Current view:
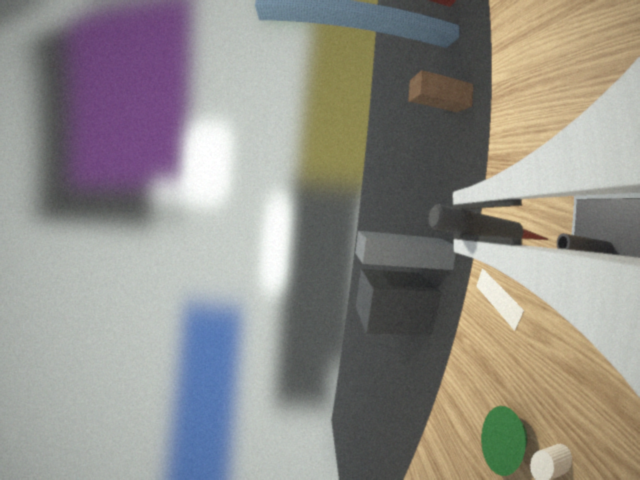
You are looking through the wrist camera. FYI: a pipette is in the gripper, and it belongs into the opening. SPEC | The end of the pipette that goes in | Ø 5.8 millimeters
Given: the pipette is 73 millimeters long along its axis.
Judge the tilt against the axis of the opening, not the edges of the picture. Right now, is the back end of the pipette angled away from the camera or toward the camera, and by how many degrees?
Toward the camera, 7 degrees

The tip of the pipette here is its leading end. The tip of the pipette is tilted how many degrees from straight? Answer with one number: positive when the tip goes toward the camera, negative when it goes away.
-7°

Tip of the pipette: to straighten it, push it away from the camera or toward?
Toward

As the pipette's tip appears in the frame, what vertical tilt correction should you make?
Tip tilted up

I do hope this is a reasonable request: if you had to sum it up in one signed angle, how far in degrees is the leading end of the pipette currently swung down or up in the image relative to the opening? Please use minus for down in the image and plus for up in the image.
-2°

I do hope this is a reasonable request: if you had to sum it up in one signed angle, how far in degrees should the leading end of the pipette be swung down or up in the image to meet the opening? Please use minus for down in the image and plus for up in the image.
+2°

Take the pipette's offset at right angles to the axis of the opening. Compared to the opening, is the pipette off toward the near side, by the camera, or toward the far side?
Toward the near side, 7 mm.

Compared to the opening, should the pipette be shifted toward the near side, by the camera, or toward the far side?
Toward the far side, 7 mm.
